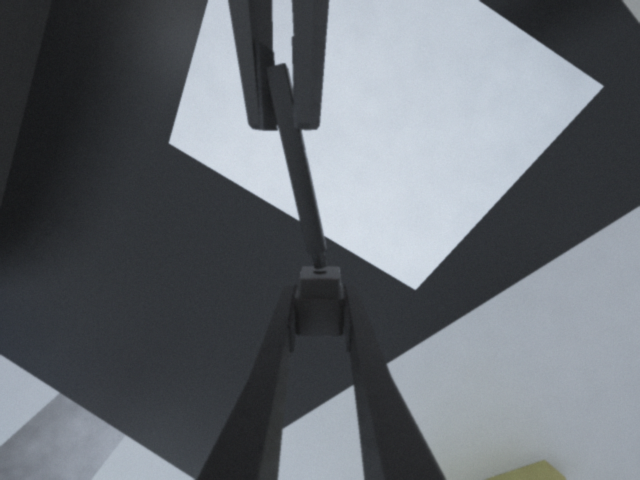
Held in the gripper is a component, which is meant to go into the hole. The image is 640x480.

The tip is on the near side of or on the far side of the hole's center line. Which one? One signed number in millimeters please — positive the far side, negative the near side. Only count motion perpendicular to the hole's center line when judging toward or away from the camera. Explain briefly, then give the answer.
Tip at x=320, y=267, hole at x=319, y=272
Gap along the axis ≈ 2.9 mm
Pushed straight in, it lands at x=320, y=273
Its miss has a component of 1.6 px to the near side
Scale that way ≈ 0.76 px/mm
Offset = 1.6 / 0.76 = 2.1 mm
Answer: -2.1
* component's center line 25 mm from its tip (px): x=307, y=207
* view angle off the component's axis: 73°
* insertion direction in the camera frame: [0.00, 0.98, 0.21]
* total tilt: 12°
